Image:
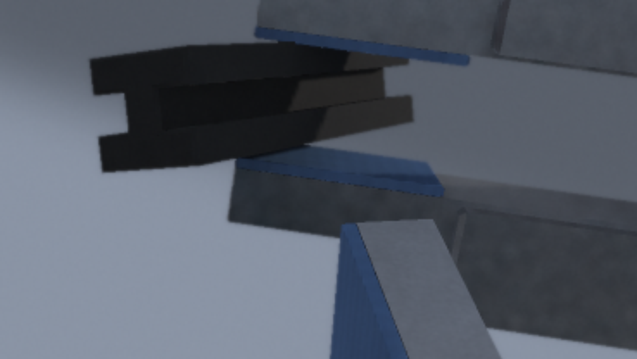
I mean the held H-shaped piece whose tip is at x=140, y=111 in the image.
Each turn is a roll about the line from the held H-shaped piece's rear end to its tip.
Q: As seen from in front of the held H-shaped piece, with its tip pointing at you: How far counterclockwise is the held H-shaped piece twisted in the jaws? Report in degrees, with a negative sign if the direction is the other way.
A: 15.8
